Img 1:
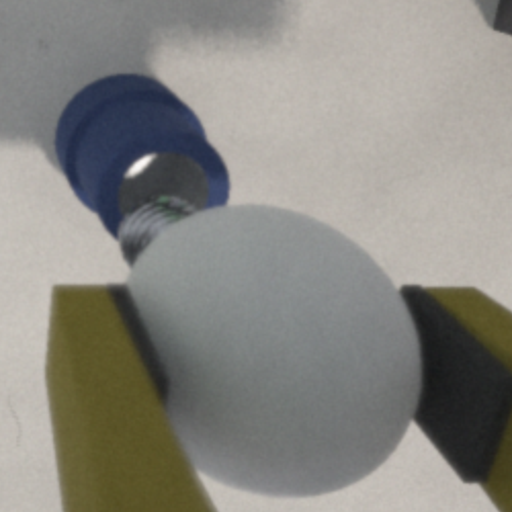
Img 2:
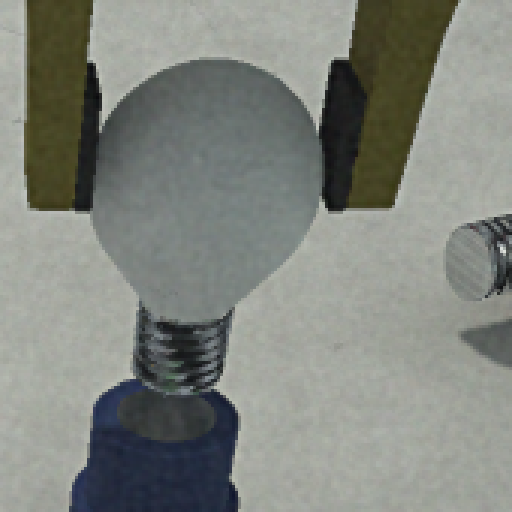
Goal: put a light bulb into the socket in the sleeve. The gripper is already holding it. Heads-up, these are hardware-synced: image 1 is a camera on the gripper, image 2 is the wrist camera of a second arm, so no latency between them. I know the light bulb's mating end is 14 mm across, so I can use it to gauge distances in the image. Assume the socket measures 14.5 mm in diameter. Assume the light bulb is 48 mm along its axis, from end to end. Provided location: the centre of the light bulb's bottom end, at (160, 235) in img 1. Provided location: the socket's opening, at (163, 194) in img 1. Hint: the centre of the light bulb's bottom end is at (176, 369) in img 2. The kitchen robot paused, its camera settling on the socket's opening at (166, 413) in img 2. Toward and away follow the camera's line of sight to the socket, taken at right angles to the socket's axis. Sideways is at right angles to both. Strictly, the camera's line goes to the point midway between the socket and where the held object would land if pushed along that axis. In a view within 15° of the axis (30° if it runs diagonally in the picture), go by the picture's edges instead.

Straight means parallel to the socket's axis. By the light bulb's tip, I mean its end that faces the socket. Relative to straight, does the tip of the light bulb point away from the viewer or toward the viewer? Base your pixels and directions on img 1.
away
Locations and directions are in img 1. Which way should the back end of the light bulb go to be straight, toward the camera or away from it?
Away from the camera, by 5°.
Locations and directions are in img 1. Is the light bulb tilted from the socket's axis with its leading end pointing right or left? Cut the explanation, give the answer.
Left
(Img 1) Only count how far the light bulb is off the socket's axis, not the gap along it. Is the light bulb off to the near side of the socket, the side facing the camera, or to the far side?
far
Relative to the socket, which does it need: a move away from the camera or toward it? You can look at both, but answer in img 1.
toward
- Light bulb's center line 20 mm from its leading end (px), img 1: (213, 294)
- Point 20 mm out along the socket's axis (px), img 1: (211, 259)
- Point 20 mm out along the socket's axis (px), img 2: (182, 294)
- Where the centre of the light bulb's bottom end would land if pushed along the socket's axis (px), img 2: (172, 396)
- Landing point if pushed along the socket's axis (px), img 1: (151, 221)
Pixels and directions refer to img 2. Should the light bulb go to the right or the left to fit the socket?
It should go to the left.
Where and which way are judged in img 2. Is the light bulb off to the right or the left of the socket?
It's off to the right.
